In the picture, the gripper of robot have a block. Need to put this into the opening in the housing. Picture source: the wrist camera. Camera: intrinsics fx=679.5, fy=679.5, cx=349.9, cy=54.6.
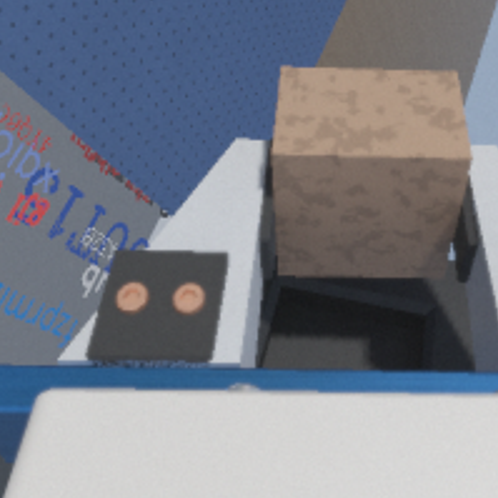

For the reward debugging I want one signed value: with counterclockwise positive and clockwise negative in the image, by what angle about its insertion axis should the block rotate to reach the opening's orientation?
-10°
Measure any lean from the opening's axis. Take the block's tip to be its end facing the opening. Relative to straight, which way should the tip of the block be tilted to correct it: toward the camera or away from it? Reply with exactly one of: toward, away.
toward
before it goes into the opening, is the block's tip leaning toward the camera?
no
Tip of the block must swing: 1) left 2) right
1
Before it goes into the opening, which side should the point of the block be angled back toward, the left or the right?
It should be angled back toward the left.
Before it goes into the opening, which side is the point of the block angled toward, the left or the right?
It's angled toward the right.
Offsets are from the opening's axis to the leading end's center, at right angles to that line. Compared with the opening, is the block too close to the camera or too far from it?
Too far
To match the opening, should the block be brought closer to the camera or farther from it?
Closer
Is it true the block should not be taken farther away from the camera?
Yes
